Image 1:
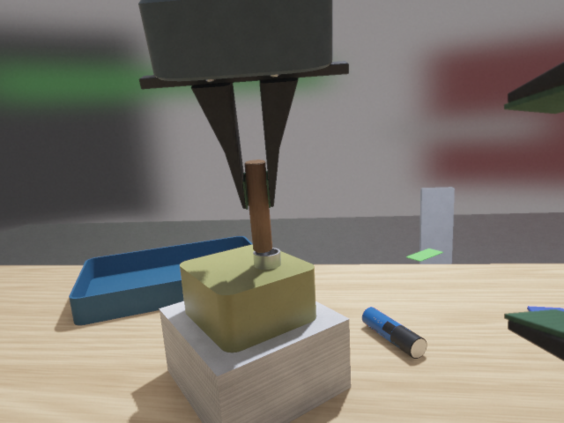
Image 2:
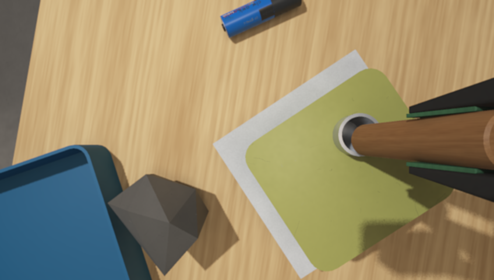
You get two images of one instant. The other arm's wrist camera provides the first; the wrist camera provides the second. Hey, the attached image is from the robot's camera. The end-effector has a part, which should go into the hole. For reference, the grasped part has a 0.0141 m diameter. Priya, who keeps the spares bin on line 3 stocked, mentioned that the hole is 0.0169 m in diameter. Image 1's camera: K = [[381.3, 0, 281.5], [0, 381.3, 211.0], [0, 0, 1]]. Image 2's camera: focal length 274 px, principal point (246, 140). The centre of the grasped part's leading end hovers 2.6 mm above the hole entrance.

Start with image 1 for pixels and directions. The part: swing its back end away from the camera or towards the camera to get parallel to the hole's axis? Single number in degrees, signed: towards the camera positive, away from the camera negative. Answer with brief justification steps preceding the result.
If it were straight, the part would be seen about 72° from end-on
It's seen about 66° from end-on
Its back end leans 72 - 66 = 6° towards the camera, so its tip points away from the camera
Answer: -6

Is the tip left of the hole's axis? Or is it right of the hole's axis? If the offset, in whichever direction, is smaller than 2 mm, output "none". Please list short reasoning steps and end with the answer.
Tip at (262, 249), hole at (266, 251)
Gap along the axis ≈ 2.6 mm
Pushed straight in, it lands at (263, 252)
Its miss has a component of 3.6 px left
Scale that way ≈ 1.39 px/mm
Offset = 3.6 / 1.39 = 2.6 mm
Answer: Left

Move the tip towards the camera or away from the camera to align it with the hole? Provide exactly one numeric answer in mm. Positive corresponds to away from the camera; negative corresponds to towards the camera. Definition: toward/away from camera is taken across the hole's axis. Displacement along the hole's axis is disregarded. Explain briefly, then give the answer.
Image 1: tip at (262, 249), hole at (266, 251)
Image 2: tip at (365, 140), hole at (360, 134)
Let g be the gap along the axis, d the offset away from image 1's camera, and s the offset to the right in image 1
s ≈ -2.6 mm
In image 1 it looks 2.1 mm out along the axis: 0.95 g + 0.31 d = 2.1
In image 2 it looks 2.0 mm out along the axis: 0.35 g - 0.94 d + 0.03 s = 2.0
Solving: g = 2.6 mm, d = -1.2 mm
Answer: 1.2

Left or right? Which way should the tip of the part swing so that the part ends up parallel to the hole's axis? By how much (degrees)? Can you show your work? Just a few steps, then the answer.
Tip at (262, 249)
50 mm back along its center line: (256, 181)
If it were straight, that would be at (257, 180)
The difference has a component of 1.3 px left
At about 1.47 px/mm, that's 1.3 / 1.47 = 0.9 mm
Its back end leans asin(0.9 / 50) = 1° that way, so its tip points right
Answer: Left, 1°
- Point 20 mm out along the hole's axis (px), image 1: (264, 225)
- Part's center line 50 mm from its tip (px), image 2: (461, 139)
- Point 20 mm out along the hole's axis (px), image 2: (379, 133)
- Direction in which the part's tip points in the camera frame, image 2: [-0.08, 0.00, 1.00]
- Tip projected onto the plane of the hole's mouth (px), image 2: (363, 140)

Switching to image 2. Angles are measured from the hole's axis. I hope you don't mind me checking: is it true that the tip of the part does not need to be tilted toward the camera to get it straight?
Yes

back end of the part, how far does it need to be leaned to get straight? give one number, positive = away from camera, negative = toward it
-7°

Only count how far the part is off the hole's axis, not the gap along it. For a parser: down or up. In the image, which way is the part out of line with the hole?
down

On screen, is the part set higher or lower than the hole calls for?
lower
